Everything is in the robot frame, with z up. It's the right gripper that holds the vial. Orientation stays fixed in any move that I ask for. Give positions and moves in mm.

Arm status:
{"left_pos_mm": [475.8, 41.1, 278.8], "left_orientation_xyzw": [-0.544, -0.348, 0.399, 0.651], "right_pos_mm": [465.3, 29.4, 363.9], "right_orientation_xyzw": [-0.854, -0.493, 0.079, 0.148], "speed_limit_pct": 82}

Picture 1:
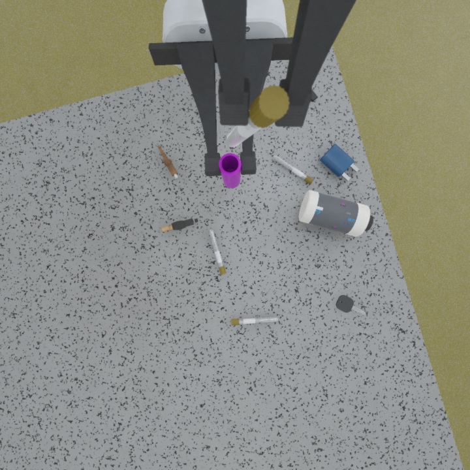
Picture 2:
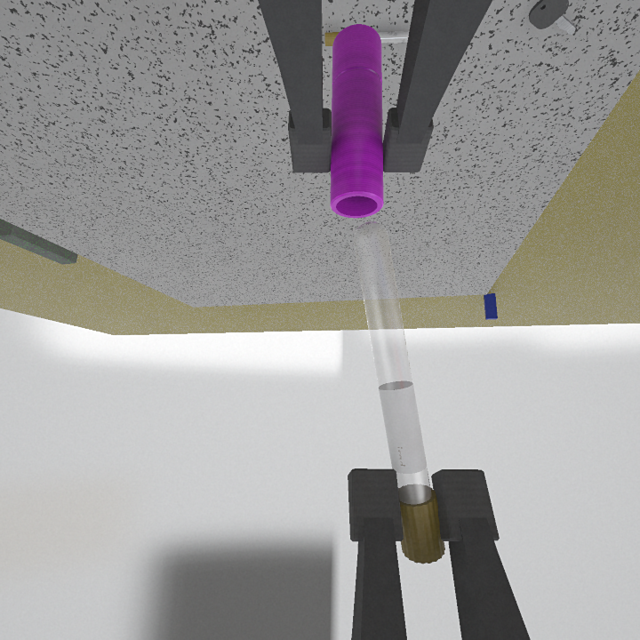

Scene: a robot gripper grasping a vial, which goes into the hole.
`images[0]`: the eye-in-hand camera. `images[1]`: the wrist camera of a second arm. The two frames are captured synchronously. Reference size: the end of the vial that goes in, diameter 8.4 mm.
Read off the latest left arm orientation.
[-0.544, -0.348, 0.399, 0.651]
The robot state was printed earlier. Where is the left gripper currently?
[475.8, 41.1, 278.8]
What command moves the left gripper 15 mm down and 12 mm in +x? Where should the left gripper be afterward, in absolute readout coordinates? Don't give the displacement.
[487.8, 41.1, 263.8]
